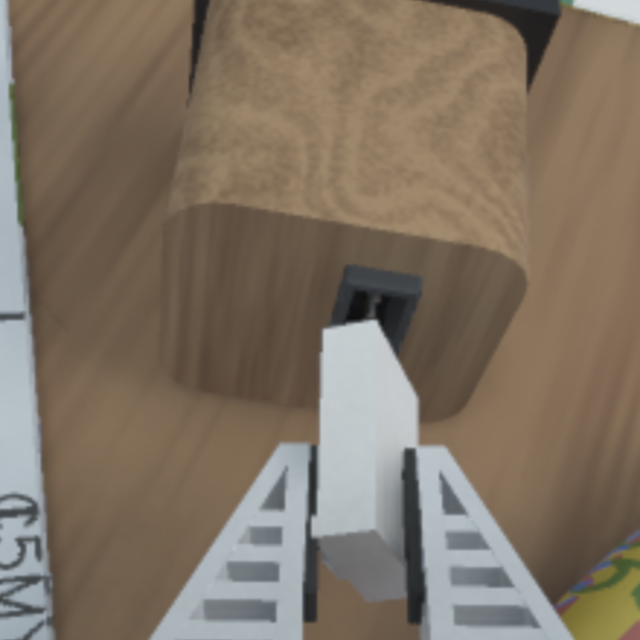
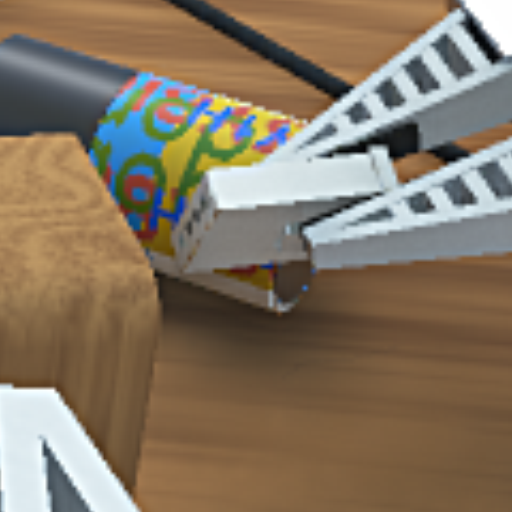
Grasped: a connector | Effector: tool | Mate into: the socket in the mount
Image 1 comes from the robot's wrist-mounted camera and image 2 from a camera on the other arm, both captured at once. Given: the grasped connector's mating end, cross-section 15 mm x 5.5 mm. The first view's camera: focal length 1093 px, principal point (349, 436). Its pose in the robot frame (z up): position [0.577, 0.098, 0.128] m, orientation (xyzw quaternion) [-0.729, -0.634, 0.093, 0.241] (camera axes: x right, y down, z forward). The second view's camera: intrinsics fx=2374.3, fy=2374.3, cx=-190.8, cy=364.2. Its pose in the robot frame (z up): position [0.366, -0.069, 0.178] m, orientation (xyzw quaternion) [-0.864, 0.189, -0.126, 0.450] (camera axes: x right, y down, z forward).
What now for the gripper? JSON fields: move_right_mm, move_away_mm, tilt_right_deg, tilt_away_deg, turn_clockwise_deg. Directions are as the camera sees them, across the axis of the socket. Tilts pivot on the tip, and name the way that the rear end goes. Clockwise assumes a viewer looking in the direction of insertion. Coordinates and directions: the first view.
{"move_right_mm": -0.7, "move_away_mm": 9.0, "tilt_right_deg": -3, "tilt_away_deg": 0, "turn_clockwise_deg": 28}
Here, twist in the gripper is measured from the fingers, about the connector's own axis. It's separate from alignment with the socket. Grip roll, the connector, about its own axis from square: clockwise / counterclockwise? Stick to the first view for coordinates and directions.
Counterclockwise
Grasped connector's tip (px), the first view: (372, 362)
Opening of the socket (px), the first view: (368, 333)
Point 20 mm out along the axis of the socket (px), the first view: (356, 487)
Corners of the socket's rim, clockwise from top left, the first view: (354, 289), (408, 298), (380, 372), (331, 364)
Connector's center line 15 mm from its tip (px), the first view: (371, 491)
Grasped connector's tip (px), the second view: (192, 222)
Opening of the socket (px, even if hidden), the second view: (103, 288)
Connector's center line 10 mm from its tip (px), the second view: (269, 214)
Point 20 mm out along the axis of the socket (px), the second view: (259, 277)
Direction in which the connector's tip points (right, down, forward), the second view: [-0.97, 0.12, -0.23]
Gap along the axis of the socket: 9.8 mm
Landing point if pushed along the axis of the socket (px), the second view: (114, 227)
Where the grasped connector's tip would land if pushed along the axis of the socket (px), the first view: (377, 286)
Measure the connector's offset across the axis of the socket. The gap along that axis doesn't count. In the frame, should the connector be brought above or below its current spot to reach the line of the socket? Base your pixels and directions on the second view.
Below
